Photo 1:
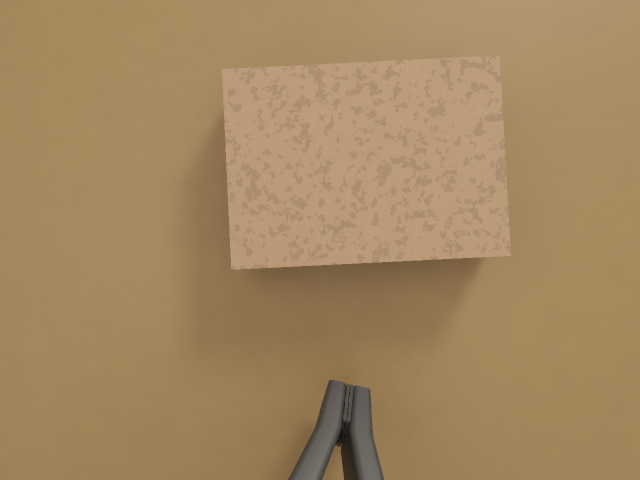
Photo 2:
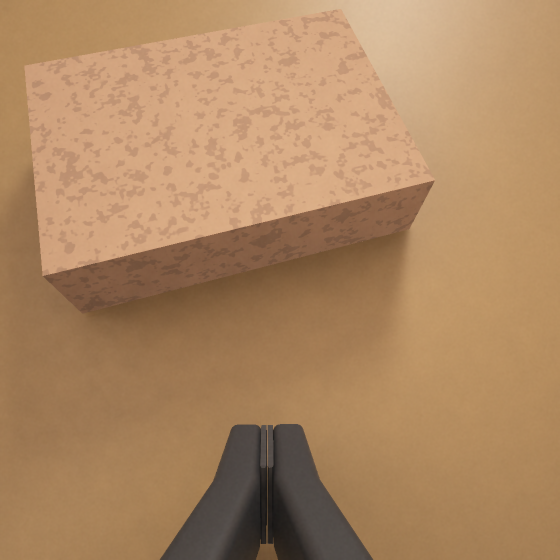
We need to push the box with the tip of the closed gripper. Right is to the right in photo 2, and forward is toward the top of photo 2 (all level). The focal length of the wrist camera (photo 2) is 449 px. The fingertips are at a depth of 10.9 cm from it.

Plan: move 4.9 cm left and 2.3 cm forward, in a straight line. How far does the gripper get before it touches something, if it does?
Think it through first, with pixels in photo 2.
Path of the gripper's tip: (267, 459) to (82, 364)
Height above the table: 1.1 cm to 1.1 cm
Nothing is in the way.
Answer: All the way

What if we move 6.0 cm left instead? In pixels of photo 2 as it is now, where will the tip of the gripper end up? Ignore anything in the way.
(16, 458)

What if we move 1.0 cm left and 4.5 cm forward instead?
(235, 288)
